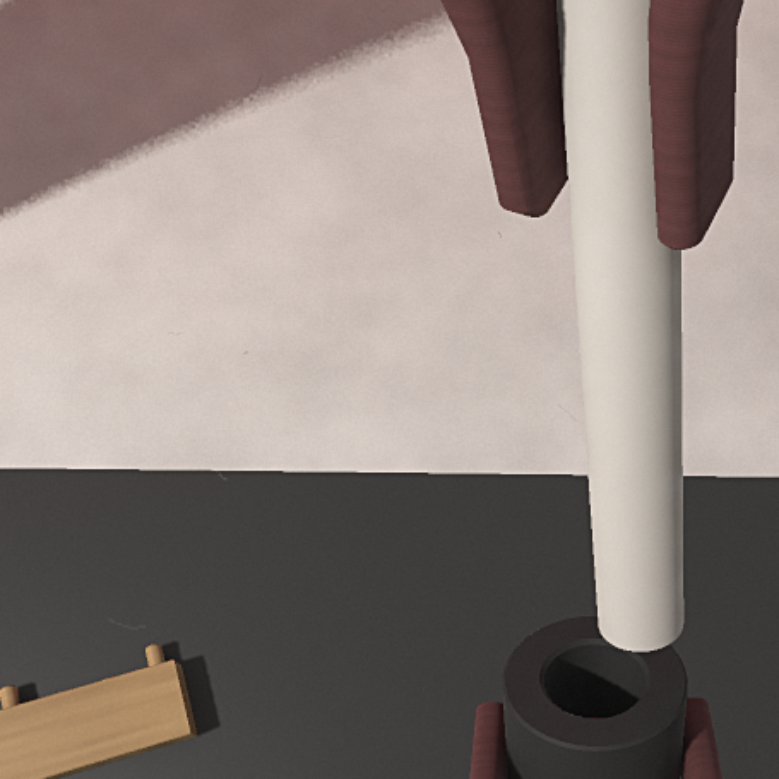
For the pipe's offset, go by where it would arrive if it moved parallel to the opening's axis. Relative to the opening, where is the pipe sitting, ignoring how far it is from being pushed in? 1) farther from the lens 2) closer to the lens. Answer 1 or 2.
1
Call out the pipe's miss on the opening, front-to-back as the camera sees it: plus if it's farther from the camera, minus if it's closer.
+1 mm
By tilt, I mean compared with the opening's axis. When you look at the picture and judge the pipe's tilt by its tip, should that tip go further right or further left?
The tip should go further left.
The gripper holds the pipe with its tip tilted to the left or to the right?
The tip is tilted to the right.
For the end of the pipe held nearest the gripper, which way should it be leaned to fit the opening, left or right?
right
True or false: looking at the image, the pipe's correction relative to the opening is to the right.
False
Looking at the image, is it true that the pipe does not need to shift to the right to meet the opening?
Yes
